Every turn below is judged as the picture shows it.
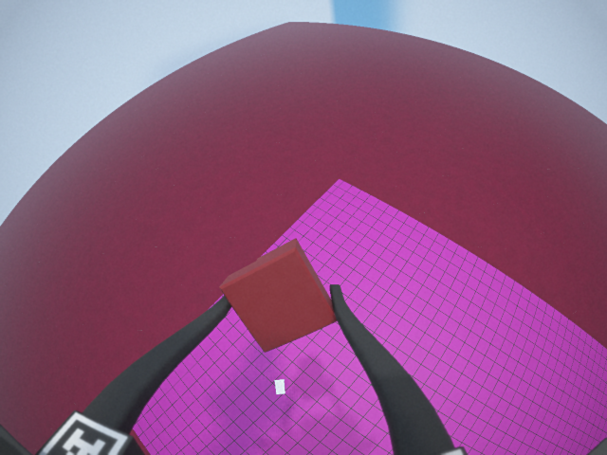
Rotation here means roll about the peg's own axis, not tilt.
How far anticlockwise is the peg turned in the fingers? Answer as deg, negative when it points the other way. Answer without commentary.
28.8

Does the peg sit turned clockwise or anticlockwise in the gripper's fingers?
anticlockwise
